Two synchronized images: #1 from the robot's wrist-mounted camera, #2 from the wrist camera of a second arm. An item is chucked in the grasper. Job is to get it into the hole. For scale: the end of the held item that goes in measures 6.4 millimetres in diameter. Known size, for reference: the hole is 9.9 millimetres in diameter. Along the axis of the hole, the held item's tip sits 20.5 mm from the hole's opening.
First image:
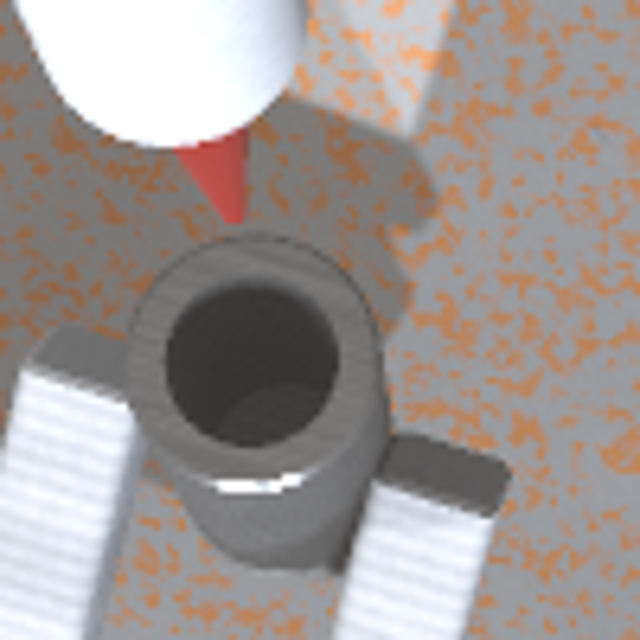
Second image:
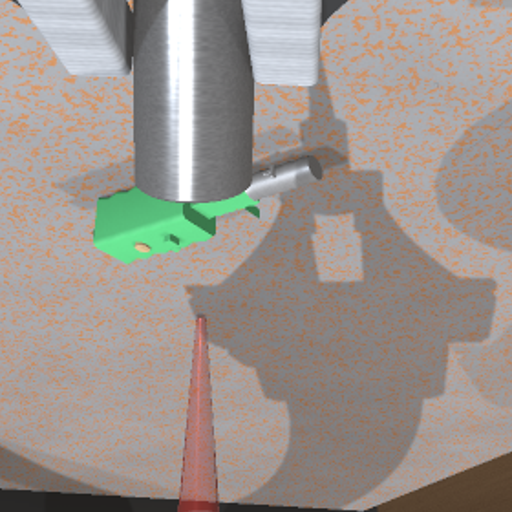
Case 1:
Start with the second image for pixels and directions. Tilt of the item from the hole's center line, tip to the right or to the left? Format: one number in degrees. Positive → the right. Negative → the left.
0

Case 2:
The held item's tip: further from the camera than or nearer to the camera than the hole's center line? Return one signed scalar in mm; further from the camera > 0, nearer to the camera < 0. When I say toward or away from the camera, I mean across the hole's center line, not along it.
3.5

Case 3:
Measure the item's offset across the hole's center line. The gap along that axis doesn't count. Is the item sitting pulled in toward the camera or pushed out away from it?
Pushed out away from the camera, 3.5 mm.
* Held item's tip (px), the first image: (233, 213)
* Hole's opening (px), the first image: (251, 360)
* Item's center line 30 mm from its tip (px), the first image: (183, 51)
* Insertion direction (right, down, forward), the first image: [0.01, 0.32, 0.95]
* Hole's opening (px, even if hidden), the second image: (193, 182)
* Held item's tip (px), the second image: (201, 315)
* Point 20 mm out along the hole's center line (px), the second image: (192, 325)
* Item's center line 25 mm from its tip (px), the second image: (199, 474)
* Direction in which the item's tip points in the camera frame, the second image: [0.04, -0.96, -0.26]
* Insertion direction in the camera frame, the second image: [0.04, -0.96, -0.26]
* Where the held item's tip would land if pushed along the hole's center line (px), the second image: (203, 173)
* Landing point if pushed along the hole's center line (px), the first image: (259, 296)

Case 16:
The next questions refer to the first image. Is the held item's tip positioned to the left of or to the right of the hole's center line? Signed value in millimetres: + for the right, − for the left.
0.4
